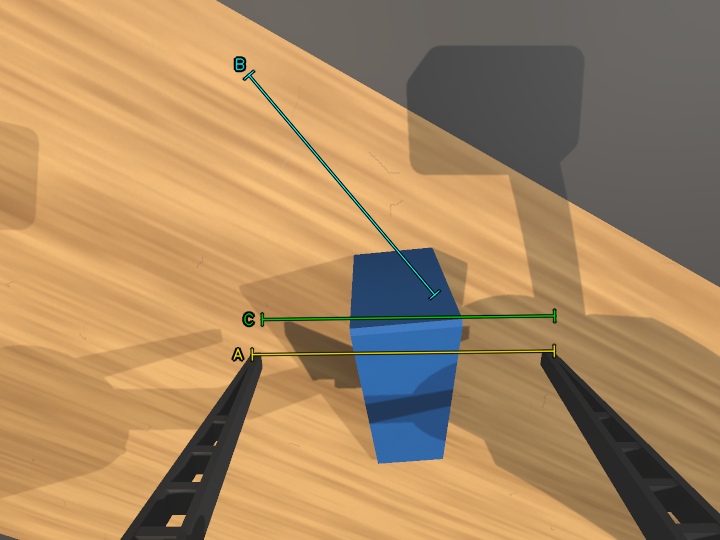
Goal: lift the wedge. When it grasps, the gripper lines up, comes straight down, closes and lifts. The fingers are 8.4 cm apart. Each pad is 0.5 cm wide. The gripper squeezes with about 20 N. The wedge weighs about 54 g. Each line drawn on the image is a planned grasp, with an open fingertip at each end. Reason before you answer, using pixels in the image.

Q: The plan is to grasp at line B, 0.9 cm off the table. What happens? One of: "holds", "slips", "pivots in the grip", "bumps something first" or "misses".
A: Open fingertips: (249, 75) and (434, 294)
Way in: a finger hits the wedge at (458, 351).
Answer: bumps something first
